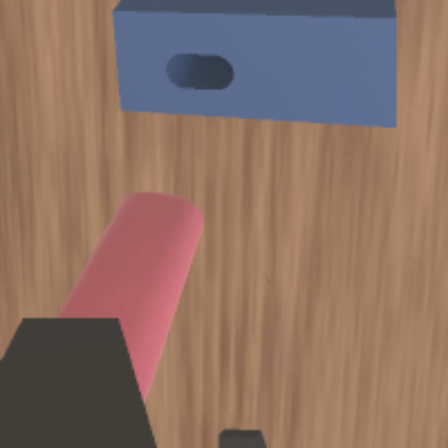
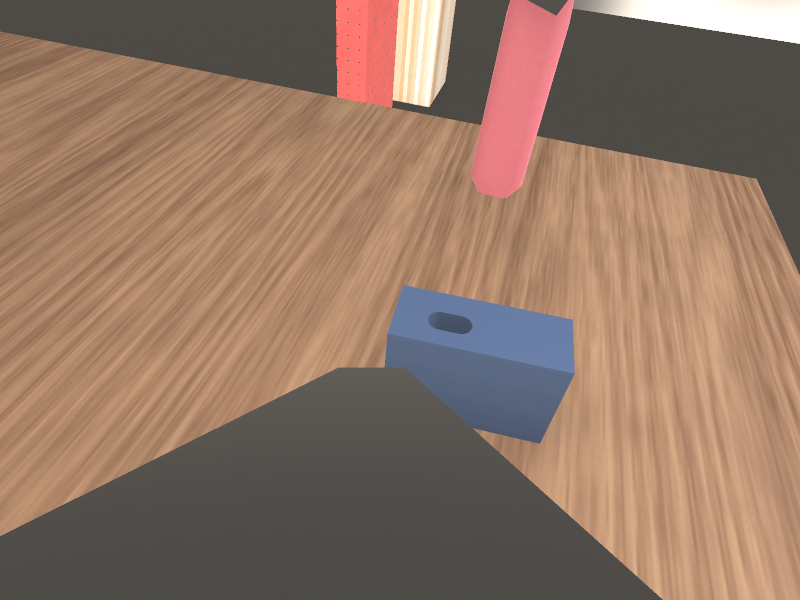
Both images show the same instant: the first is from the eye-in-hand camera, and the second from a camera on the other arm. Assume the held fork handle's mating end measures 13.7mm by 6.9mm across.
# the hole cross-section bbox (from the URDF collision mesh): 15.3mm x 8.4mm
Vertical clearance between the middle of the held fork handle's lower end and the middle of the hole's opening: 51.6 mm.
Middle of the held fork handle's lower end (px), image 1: (165, 205)
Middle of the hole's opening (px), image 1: (199, 71)
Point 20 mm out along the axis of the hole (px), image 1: (180, 113)
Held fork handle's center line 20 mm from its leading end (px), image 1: (136, 270)
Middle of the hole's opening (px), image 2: (450, 322)
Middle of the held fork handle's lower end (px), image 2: (492, 192)
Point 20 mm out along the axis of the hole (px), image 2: (459, 278)
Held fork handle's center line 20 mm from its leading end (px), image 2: (512, 117)
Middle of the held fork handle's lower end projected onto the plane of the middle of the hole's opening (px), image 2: (462, 325)
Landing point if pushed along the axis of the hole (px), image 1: (218, 73)
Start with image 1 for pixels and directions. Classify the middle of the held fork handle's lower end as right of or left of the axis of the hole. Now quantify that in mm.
3.8 mm right
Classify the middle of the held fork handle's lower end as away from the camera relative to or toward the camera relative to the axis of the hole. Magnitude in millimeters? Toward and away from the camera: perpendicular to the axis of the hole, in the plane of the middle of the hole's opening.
1.5 mm toward
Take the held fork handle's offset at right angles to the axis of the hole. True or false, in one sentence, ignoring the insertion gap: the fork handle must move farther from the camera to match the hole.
True, it must move farther from the camera.
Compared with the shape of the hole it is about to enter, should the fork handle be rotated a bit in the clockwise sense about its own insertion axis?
No
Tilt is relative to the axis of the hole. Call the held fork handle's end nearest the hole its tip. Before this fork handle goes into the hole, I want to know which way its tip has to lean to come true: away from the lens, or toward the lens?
Toward the lens
